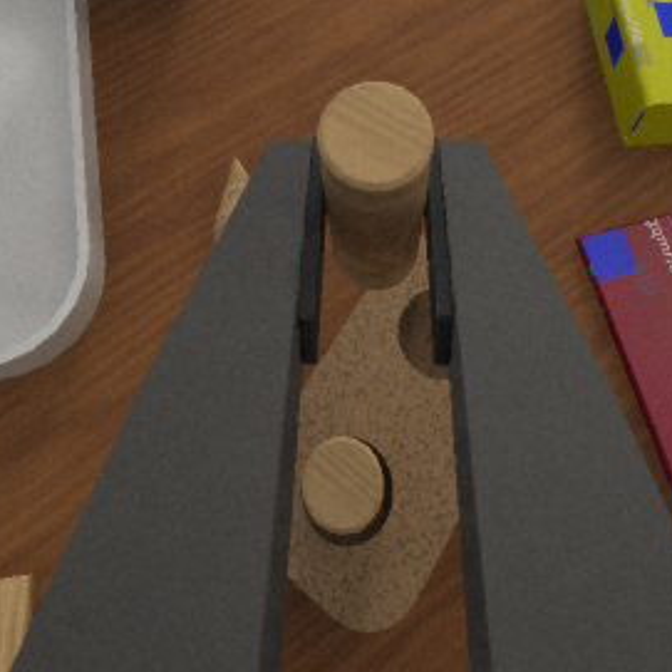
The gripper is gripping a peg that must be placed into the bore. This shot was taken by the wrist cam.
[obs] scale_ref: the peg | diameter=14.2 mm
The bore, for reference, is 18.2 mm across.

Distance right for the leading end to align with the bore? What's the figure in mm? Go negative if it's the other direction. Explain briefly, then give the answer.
Leading end at [375, 246], bore at [440, 332]
Gap along the axis ≈ 55.3 mm
Pushed straight in, it lands at [376, 316]
Its miss has a component of 62.6 px left
Scale that way ≈ 4.6 px/mm
Offset = 62.6 / 4.6 = 13.6 mm
=> 13.6

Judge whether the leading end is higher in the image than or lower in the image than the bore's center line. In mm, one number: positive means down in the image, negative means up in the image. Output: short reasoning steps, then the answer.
Leading end at [375, 246], bore at [440, 332]
Gap along the axis ≈ 55.3 mm
Pushed straight in, it lands at [376, 316]
Its miss has a component of 16.4 px up in the image
Scale that way ≈ 4.98 px/mm
Offset = 16.4 / 4.98 = 3.3 mm
=> -3.3

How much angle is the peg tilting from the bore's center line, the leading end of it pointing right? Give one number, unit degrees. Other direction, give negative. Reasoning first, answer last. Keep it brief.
Leading end at [375, 246]
30 mm back along its center line: [375, 180]
If it were straight, that would be at [374, 185]
The difference has a component of 1.4 px right
At about 7.36 px/mm, that's 1.4 / 7.36 = 0.2 mm
Its back end leans asin(0.2 / 30) = 0° that way
=> 0
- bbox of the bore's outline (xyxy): [398, 288, 481, 379]
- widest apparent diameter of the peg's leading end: 79 px
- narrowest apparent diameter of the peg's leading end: 76 px
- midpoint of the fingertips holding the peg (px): [375, 158]
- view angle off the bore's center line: 11 degrees
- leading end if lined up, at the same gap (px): [459, 266]
